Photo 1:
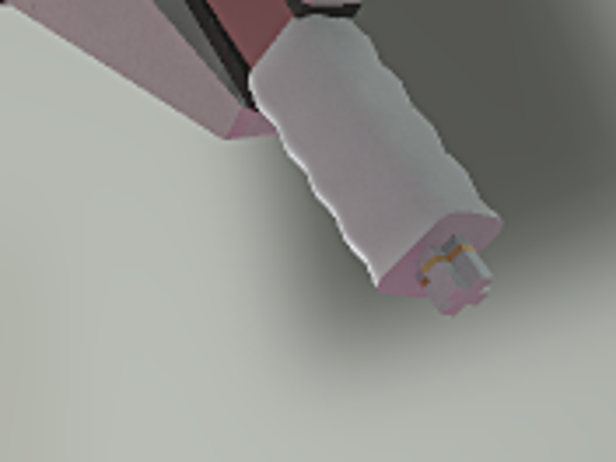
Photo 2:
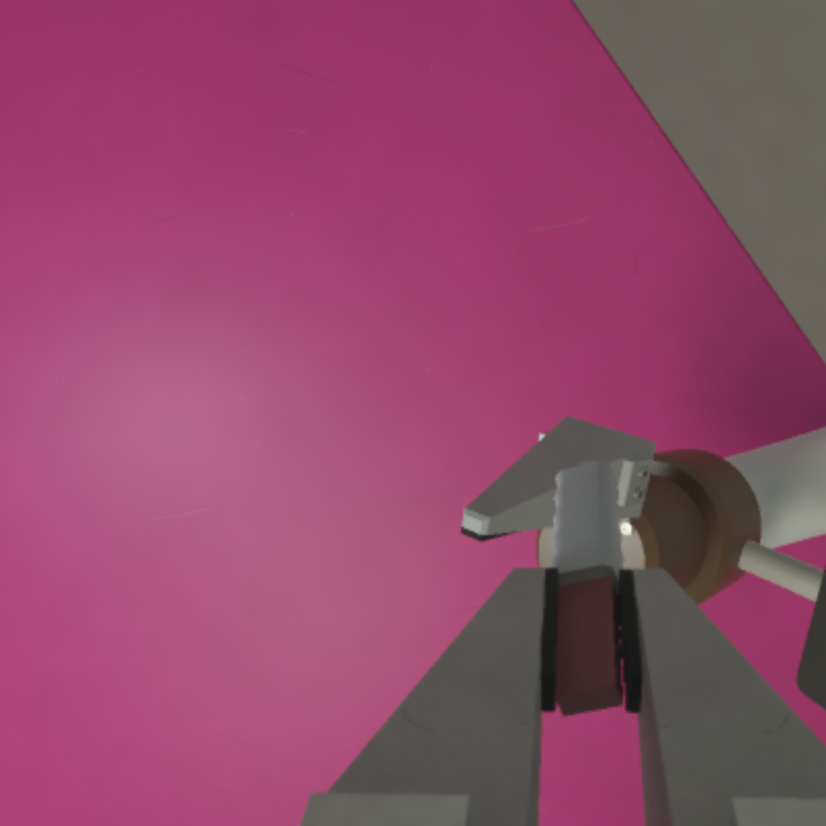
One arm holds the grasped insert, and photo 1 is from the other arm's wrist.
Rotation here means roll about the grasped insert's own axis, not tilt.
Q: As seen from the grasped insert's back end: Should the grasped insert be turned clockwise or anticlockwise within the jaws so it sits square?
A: Clockwise
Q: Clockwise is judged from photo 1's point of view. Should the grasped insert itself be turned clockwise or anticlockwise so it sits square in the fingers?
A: Anticlockwise
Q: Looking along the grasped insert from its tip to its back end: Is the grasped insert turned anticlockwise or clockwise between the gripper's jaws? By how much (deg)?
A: Clockwise, 16.3°
